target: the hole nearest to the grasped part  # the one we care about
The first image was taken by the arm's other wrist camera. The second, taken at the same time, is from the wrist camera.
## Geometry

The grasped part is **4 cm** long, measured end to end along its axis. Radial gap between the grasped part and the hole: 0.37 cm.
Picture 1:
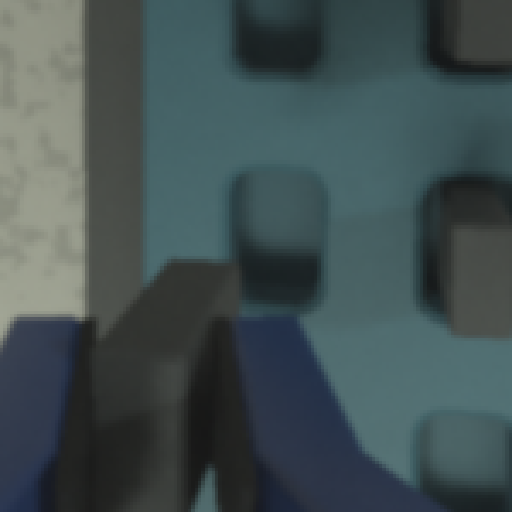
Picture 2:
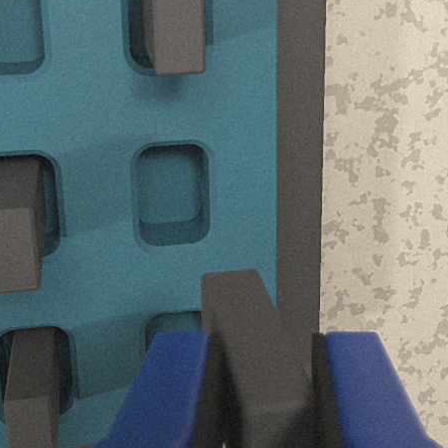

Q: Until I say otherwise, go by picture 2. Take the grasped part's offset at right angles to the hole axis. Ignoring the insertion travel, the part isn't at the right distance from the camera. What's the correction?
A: Bring it closer to the camera.

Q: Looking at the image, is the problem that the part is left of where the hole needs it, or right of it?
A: It's right of it.

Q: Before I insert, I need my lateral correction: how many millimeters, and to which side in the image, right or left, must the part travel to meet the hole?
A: 2.9 mm, left

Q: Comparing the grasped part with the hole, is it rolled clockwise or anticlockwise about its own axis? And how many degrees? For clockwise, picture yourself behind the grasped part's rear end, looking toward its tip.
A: 0 deg
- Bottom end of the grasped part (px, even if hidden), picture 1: [203, 325]
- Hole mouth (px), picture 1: [273, 240]
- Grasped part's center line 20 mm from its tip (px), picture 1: [175, 375]
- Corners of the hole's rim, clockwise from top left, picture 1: [228, 170], [320, 173], [319, 310], [227, 304]
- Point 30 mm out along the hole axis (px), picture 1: [253, 279]
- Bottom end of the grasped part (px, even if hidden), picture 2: [229, 316]
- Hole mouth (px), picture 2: [174, 198]
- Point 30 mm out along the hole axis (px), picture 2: [190, 248]
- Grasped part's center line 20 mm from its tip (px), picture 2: [252, 380]
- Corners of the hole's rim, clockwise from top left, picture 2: [135, 149], [209, 144], [211, 244], [140, 250]
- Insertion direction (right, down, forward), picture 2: [-0.22, -0.30, 0.93]
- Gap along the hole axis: 58.5 mm
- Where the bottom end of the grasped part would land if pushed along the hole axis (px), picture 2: [188, 199]
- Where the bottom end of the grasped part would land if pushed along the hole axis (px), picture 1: [256, 235]
